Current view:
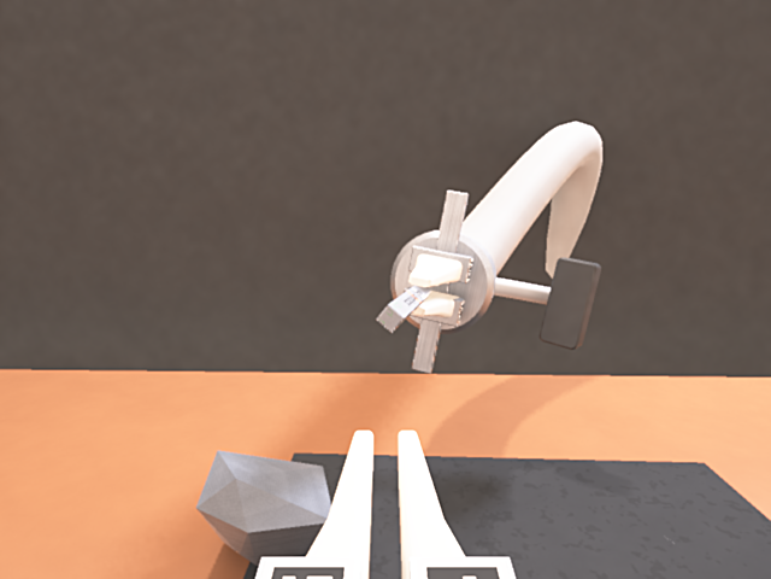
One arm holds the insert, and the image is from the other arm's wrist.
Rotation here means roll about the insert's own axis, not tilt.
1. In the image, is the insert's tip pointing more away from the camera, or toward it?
toward

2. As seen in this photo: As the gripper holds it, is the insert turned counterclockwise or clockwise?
clockwise

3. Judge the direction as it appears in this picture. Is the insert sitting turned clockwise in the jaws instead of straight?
yes

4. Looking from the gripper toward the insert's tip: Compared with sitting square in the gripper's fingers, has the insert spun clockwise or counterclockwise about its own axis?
counterclockwise

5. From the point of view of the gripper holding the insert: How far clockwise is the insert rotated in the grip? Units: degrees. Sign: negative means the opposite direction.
-29
